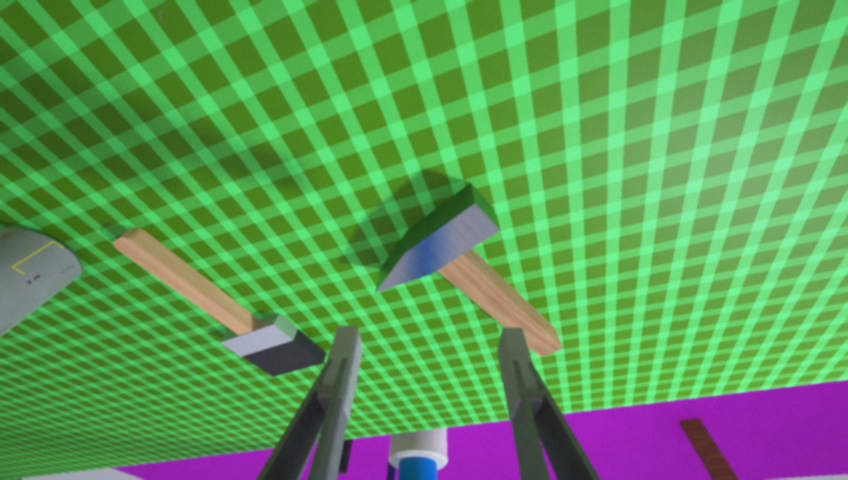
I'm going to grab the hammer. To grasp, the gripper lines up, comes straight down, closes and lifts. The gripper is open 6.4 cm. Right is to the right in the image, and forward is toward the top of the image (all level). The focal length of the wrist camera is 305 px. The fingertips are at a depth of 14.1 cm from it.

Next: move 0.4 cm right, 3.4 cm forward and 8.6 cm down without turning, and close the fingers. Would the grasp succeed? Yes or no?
No

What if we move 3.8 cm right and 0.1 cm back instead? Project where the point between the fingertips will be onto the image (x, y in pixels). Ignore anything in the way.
(511, 341)

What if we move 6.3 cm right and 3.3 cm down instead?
(545, 287)

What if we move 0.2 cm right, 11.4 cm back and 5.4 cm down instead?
(430, 364)

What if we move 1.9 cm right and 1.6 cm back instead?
(468, 358)
